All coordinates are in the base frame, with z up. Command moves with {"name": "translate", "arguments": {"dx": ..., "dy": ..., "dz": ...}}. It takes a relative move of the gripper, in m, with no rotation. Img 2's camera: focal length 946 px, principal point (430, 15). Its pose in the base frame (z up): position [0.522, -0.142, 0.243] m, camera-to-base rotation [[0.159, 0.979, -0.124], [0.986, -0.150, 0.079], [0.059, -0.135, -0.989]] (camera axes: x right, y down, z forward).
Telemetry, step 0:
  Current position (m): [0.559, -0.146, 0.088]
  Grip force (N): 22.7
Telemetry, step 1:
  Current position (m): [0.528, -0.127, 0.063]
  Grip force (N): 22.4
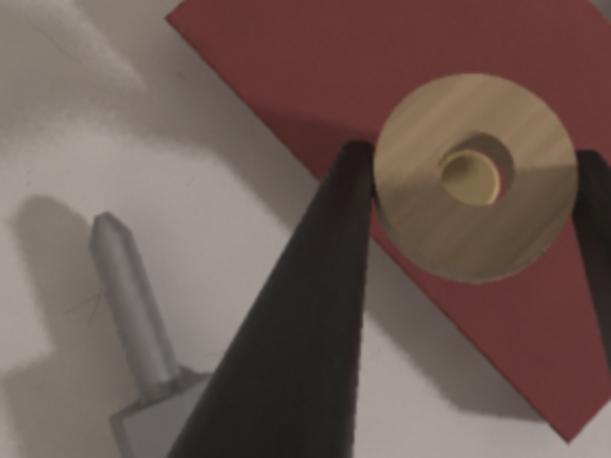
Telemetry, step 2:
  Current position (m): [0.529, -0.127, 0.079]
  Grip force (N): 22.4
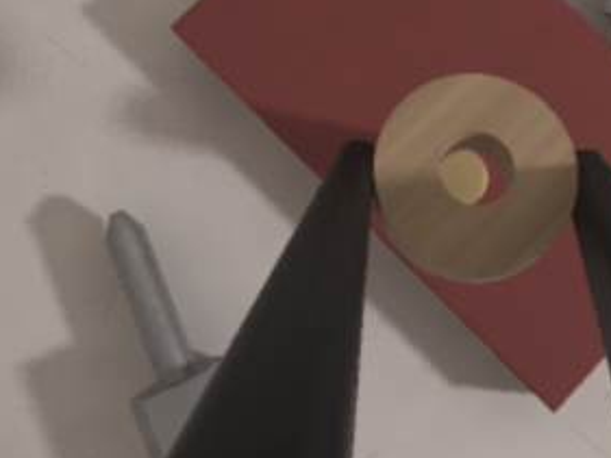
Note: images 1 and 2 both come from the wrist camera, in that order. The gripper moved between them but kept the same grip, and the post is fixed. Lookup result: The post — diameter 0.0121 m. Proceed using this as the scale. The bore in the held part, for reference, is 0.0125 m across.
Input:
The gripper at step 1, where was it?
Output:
[0.528, -0.127, 0.063]
